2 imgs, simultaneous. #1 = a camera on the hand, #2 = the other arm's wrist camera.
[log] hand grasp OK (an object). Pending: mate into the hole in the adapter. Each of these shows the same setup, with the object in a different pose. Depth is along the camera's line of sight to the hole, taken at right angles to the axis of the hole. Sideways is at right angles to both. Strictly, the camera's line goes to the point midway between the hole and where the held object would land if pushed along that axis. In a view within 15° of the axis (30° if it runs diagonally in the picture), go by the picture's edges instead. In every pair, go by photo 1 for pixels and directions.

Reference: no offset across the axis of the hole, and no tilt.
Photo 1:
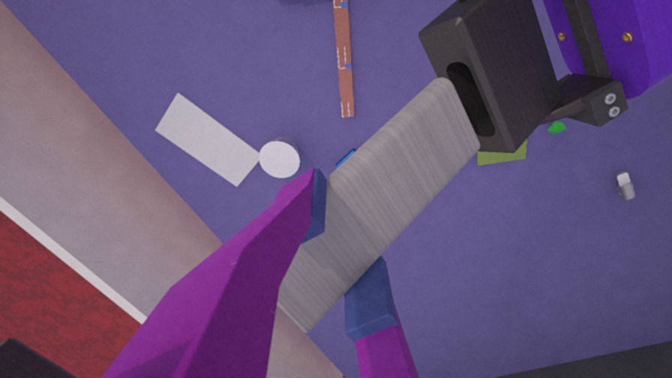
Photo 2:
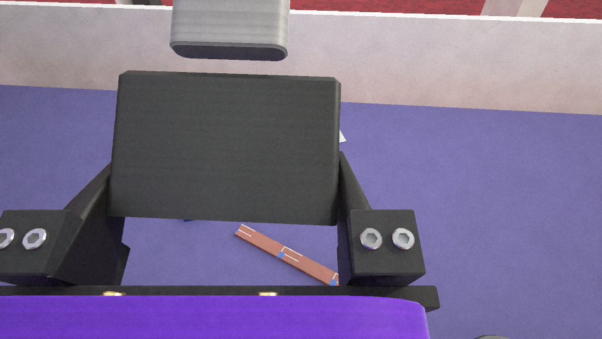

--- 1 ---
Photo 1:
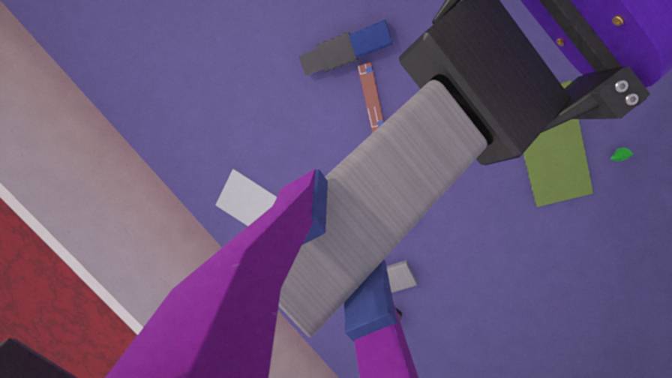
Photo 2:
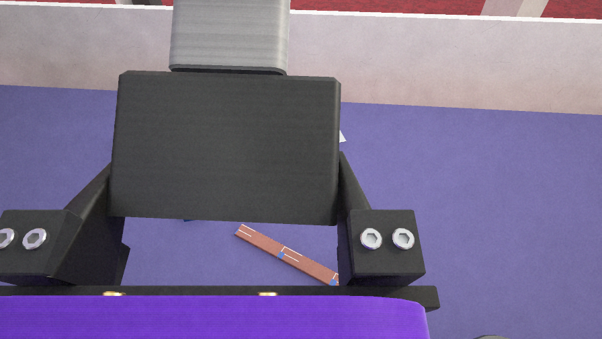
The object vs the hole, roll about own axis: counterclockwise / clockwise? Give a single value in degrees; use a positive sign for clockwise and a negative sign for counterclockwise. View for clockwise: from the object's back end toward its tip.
0.0
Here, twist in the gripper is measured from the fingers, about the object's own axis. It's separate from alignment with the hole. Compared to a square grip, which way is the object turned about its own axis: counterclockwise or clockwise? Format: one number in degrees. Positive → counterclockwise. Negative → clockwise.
17.8
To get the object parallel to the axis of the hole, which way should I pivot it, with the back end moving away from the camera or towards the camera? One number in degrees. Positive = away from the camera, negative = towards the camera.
0.3
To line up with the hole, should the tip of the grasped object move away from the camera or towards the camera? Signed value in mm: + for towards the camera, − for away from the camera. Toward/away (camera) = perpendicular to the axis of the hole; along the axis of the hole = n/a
0.4
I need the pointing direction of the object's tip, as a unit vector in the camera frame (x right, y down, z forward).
[0.70, -0.65, 0.30]

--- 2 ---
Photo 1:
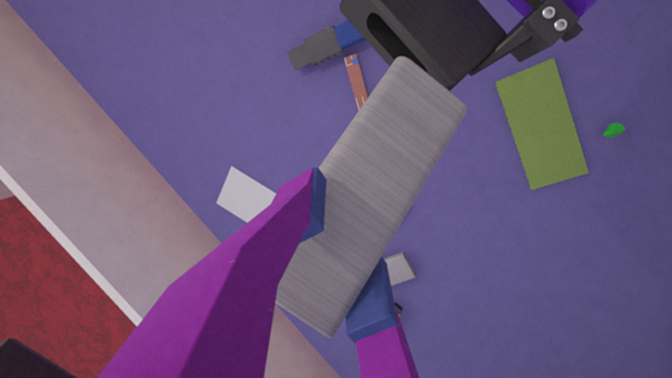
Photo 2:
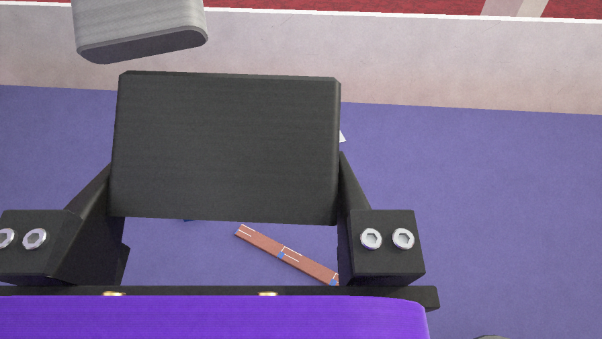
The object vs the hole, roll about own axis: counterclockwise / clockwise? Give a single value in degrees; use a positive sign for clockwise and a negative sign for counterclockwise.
1.4
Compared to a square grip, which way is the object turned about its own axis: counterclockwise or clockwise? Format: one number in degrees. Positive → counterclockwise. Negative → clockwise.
22.1
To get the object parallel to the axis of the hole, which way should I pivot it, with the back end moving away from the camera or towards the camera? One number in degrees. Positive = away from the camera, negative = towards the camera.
0.4
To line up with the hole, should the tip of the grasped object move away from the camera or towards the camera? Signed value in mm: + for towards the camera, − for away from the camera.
-12.1
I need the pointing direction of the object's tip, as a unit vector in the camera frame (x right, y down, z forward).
[0.54, -0.80, 0.27]

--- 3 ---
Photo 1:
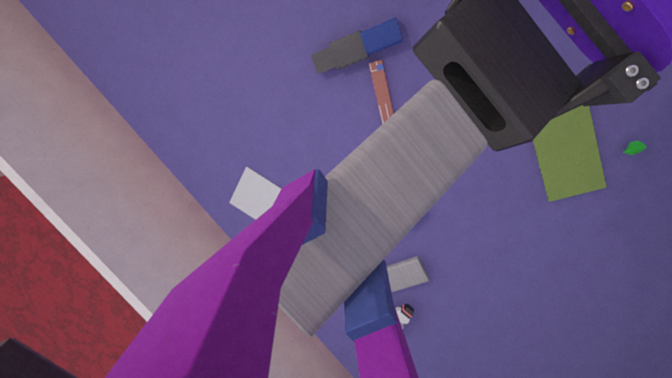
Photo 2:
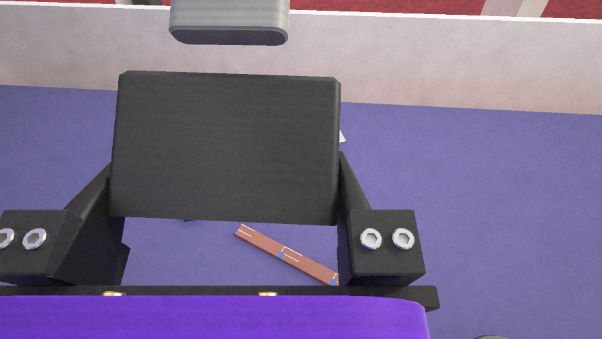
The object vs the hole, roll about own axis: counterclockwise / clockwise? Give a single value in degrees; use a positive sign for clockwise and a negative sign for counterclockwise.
2.0
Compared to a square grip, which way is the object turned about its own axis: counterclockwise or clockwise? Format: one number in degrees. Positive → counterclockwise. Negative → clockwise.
17.2
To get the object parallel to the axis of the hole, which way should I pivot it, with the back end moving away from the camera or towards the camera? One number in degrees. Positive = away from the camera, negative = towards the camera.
0.6
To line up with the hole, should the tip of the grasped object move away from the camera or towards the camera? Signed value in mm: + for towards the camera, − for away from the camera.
-2.2
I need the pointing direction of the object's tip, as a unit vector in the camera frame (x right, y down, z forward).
[0.70, -0.65, 0.29]
